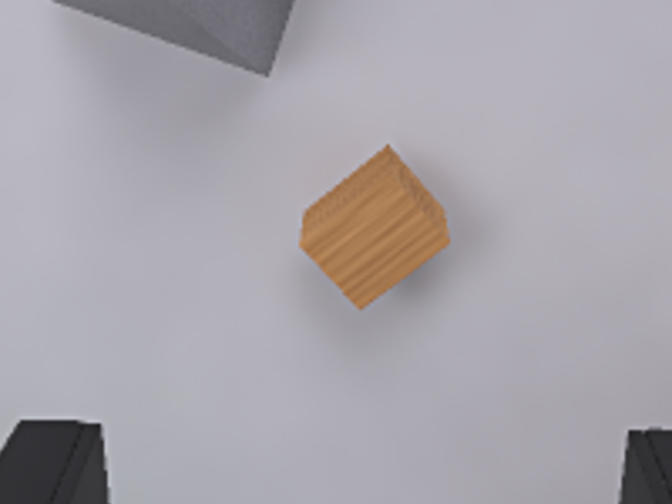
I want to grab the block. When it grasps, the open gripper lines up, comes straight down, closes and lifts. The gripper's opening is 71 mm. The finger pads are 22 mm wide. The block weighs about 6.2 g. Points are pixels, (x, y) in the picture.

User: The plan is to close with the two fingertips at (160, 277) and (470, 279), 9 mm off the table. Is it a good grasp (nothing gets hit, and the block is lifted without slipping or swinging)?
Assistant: No.
